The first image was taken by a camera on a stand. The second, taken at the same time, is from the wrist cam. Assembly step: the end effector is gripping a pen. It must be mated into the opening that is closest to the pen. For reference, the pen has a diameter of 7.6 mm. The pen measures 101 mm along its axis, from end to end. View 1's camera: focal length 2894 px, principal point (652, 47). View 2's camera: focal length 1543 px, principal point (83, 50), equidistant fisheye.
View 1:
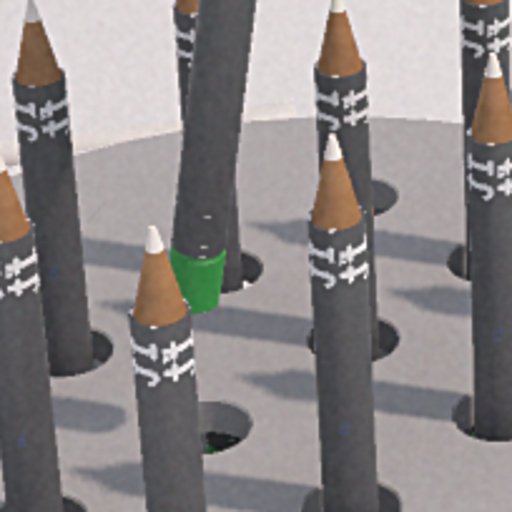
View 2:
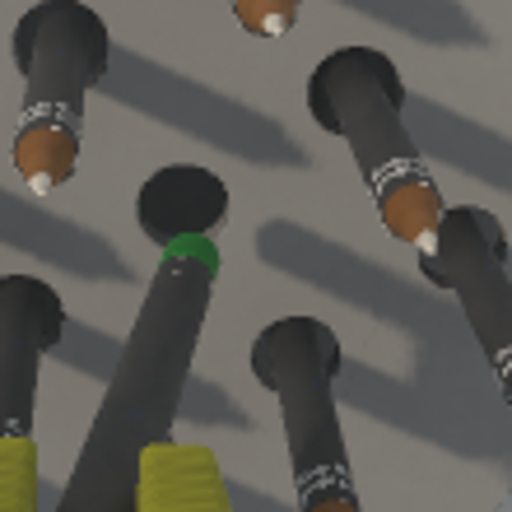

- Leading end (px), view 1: (191, 302)
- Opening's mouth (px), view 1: (202, 426)
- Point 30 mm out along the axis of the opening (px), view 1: (188, 248)
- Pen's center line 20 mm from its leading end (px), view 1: (205, 183)
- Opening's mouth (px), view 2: (183, 208)
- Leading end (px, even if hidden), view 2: (192, 257)
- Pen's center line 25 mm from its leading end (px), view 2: (168, 325)
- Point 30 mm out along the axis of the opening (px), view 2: (192, 292)
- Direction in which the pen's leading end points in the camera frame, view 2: [0.18, -0.20, 0.96]
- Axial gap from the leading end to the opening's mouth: 22.0 mm
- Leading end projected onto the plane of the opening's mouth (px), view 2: (186, 198)
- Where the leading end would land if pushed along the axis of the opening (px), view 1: (201, 432)

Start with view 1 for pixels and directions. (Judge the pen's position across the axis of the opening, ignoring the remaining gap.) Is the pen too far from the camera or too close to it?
Too close to the camera, by 1.6 mm.

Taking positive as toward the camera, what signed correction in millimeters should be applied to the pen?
-1.6 mm

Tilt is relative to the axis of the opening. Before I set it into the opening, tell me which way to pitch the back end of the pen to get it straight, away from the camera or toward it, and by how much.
Away from the camera by 3°

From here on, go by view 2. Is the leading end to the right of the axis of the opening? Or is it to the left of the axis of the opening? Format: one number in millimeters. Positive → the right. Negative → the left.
+0.5
